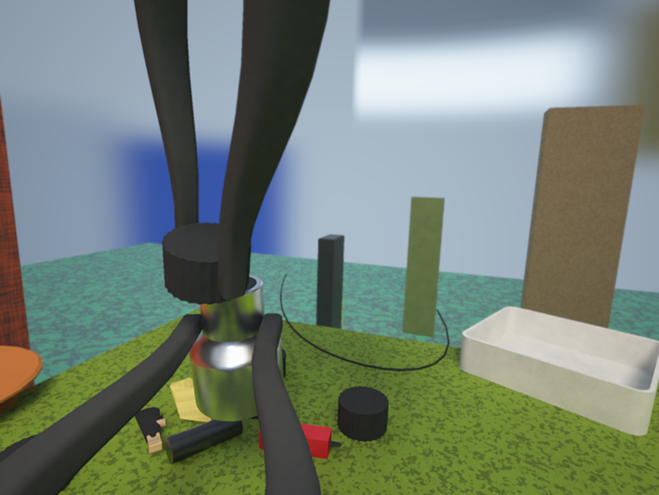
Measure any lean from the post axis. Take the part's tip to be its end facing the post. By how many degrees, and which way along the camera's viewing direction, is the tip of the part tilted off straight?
14° away from the camera
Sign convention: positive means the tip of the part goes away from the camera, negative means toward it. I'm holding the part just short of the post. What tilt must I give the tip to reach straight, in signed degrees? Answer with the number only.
-14
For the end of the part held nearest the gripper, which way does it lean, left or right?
right
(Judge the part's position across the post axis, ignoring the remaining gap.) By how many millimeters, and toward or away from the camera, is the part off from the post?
3.2 mm toward the camera.
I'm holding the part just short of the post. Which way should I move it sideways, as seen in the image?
Right.
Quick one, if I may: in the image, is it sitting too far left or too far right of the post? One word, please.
left
